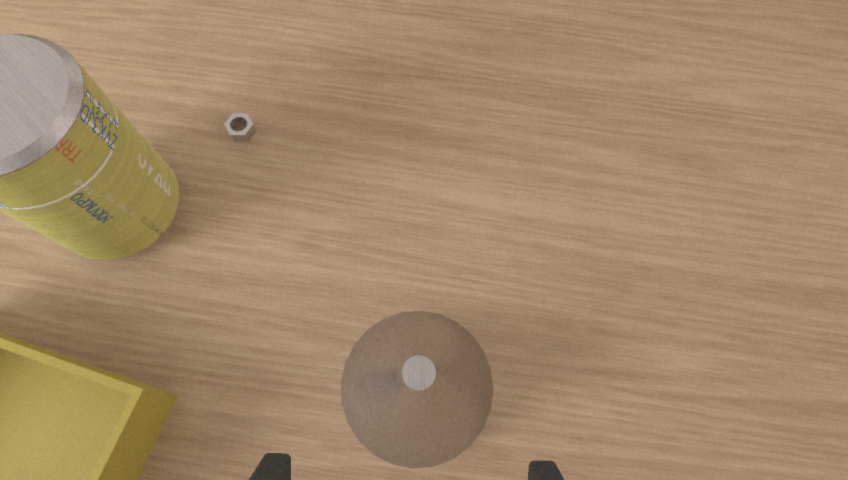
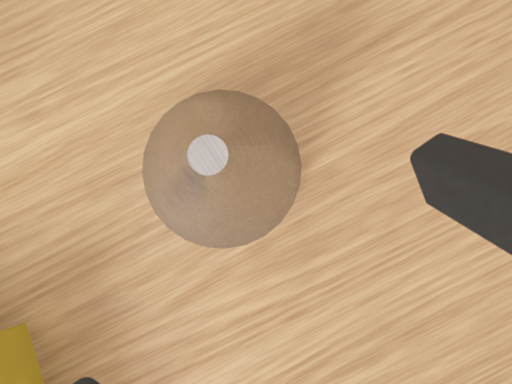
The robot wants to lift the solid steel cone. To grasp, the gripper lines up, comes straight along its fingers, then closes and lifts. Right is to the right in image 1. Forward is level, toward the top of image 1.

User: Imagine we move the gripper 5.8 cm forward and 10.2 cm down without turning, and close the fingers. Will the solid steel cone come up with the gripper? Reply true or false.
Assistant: false

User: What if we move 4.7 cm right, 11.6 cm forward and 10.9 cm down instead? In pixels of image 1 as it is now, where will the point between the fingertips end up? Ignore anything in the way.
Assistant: [494, 243]

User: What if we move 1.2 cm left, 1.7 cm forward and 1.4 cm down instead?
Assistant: [375, 418]

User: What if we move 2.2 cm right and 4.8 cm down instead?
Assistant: [468, 470]

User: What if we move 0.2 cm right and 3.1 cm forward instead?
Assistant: [417, 374]

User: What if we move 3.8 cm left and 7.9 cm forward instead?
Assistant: [304, 231]

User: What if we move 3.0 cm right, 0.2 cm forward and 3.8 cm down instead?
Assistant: [491, 466]
